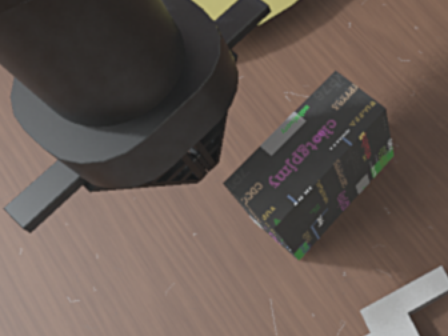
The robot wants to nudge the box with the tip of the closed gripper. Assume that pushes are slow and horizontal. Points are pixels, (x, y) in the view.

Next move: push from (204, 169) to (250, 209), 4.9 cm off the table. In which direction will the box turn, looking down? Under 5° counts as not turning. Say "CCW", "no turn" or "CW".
CCW
